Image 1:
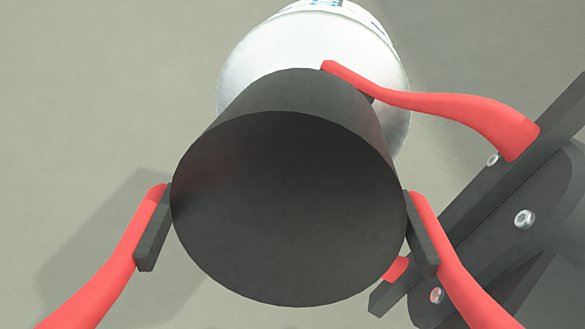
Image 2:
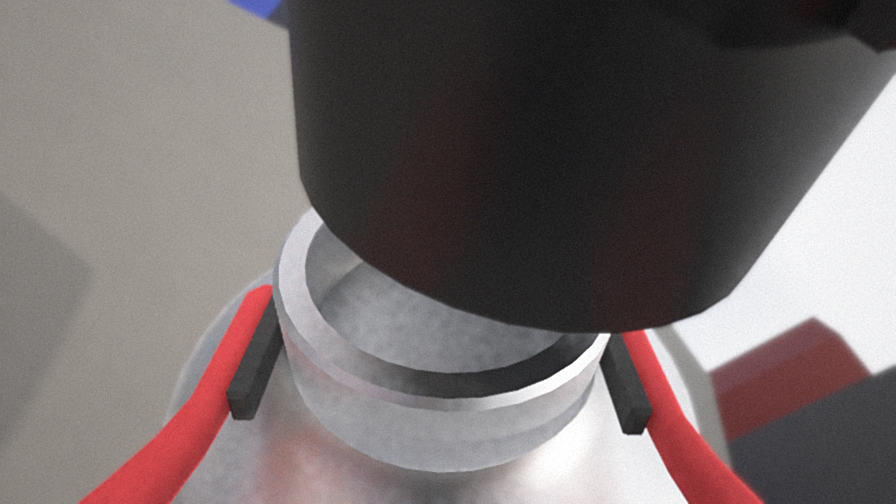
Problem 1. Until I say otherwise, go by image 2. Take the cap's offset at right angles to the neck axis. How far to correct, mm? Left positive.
6 mm

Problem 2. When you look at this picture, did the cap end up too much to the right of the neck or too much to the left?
right

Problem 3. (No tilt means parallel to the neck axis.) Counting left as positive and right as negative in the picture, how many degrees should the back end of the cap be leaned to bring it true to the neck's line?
4°

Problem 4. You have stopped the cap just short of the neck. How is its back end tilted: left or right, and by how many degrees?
Right, 4°

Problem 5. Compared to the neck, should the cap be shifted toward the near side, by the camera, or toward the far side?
Toward the near side, 2 mm.

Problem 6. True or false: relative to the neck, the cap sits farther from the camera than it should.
True

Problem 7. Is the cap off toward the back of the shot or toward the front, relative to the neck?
Toward the back
